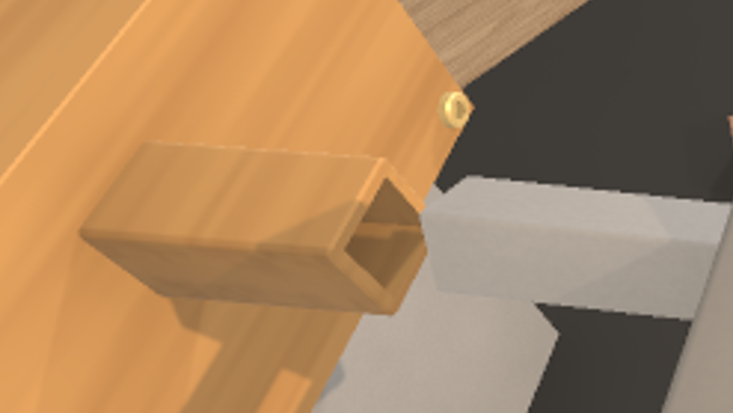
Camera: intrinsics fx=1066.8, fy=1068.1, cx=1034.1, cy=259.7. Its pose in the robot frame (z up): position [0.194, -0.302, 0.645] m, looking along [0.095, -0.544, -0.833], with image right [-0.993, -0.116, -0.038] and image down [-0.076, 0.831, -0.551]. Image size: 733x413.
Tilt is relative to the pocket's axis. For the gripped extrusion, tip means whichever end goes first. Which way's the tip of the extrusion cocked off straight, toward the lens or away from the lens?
Toward
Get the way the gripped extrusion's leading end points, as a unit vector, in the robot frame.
[1.00, 0.00, 0.06]
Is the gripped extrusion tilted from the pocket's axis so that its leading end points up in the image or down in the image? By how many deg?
Up, 2°
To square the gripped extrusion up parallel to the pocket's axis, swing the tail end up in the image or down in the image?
Up
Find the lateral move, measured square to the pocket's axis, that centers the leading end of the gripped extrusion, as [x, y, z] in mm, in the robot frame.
[0.0, -8.5, -16.0]
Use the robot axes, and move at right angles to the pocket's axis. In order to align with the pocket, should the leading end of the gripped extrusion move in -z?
Yes
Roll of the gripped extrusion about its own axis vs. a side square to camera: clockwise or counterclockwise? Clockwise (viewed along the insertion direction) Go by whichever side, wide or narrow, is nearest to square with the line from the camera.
Counterclockwise
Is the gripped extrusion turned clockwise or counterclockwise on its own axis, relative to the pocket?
Clockwise
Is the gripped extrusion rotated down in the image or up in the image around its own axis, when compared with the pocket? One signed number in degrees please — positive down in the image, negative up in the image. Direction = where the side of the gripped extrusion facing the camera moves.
-28
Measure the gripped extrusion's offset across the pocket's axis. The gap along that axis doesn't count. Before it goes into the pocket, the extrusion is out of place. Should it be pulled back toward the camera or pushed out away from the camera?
Pushed out
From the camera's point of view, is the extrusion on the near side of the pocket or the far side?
The near side.
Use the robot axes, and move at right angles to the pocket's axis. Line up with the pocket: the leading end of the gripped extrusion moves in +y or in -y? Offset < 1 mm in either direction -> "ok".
-y
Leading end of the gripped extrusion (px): [454, 233]
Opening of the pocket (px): [390, 238]
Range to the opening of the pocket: 16.3 cm
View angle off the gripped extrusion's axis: 59°
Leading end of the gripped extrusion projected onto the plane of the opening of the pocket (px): [280, 219]
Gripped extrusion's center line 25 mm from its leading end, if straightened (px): [669, 249]
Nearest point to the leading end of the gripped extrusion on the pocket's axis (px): [543, 250]
